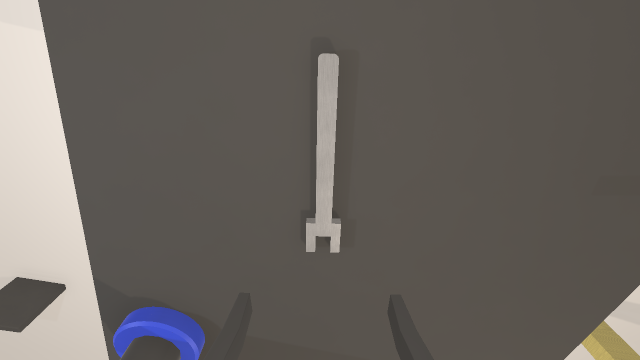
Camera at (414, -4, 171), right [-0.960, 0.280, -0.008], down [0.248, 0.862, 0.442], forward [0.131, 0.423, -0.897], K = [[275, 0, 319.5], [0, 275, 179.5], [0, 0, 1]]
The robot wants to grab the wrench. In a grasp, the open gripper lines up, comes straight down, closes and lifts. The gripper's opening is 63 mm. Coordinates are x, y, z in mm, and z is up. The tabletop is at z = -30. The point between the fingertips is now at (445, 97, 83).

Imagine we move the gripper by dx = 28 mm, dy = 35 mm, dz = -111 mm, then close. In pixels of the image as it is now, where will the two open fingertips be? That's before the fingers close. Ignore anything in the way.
(265, 229) and (336, 230)

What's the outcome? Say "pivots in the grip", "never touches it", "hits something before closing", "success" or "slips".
hits something before closing
